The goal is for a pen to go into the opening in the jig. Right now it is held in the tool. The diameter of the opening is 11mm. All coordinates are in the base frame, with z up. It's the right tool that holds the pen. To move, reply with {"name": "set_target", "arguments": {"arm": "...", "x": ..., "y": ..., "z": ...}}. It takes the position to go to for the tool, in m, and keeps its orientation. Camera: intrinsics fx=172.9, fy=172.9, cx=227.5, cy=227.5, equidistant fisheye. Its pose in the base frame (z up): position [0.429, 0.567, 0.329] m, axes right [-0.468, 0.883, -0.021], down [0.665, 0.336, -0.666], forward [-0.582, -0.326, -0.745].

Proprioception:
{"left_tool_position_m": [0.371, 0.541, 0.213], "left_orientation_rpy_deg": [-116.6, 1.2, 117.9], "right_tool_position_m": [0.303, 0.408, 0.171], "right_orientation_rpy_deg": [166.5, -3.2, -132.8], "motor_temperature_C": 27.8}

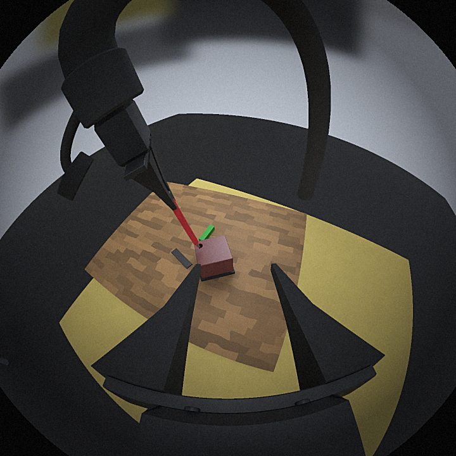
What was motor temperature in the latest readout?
27.8 C
